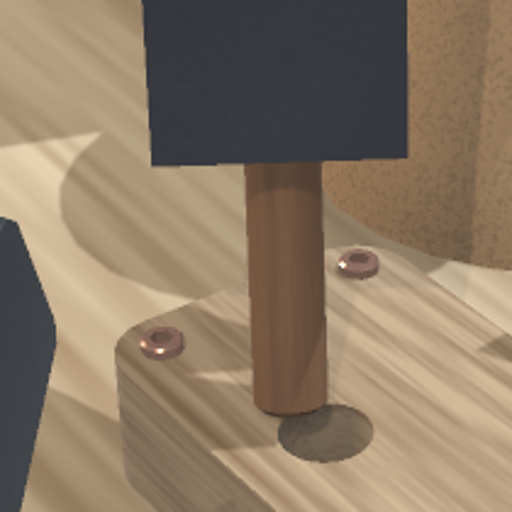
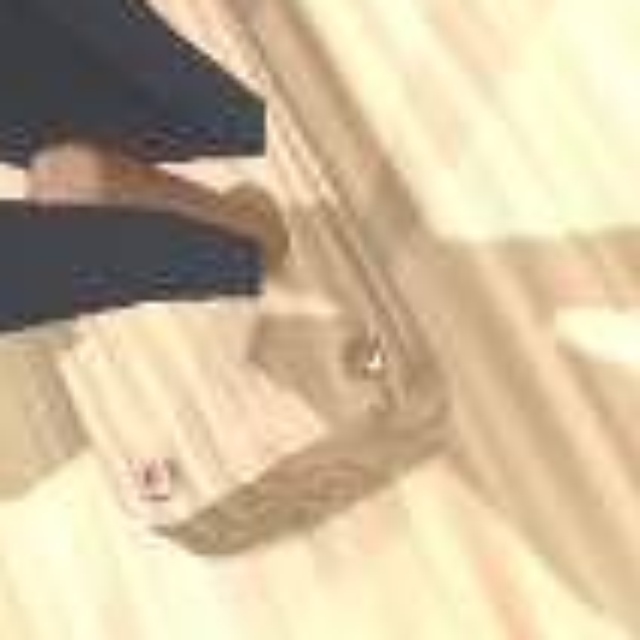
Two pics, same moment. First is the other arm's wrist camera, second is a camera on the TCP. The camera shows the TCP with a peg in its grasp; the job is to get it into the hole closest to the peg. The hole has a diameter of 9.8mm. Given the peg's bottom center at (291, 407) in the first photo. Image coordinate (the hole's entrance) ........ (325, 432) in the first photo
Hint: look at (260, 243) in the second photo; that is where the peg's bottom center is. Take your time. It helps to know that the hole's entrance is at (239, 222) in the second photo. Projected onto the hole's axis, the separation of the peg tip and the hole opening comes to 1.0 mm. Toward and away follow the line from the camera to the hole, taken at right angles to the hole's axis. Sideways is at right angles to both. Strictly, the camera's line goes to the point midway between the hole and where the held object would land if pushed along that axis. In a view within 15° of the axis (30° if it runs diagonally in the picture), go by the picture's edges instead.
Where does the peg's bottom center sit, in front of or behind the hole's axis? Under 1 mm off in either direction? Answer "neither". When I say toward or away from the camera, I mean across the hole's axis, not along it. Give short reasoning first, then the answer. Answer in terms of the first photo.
The first photo: bottom at (291, 407), hole at (325, 432)
The second photo: bottom at (260, 243), hole at (239, 222)
Let g be the gap along the axis, d the offset away from the first photo's camera, and s the offset to the right in the first photo
s ≈ -3.5 mm
In the first photo it looks 2.7 mm out along the axis: 0.78 g + 0.62 d + 0.01 s = 2.7
In the second photo it looks -3.2 mm out along the axis: 0.57 g - 0.56 d + 0.61 s = -3.2
Solving: g = 1.1 mm, d = 3.0 mm
=> Behind

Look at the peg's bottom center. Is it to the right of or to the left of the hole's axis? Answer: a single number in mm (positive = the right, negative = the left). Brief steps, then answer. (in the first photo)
Bottom at (291, 407), hole at (325, 432)
Gap along the axis ≈ 1.0 mm
Pushed straight in, it lands at (291, 414)
Its miss has a component of 34.0 px to the left
Scale that way ≈ 9.86 px/mm
Offset = 34.0 / 9.86 = 3.4 mm
=> -3.4

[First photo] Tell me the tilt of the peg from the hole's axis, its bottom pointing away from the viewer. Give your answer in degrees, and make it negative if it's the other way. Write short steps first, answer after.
If it were straight, the peg would be seen about 52° from end-on
It's seen about 69° from end-on
Its tail end leans 69 - 52 = 17° away from the viewer, so its bottom points toward the viewer
=> -17
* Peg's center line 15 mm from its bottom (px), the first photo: (286, 268)
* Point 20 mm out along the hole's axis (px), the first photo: (324, 270)
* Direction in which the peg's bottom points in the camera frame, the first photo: [-0.02, 0.96, 0.27]
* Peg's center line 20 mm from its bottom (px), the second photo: (181, 218)
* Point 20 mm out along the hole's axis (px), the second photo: (164, 141)
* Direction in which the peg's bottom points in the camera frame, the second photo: [0.33, 0.00, 0.94]
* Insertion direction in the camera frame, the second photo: [0.32, 0.28, 0.90]
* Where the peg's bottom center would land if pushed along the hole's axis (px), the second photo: (263, 247)
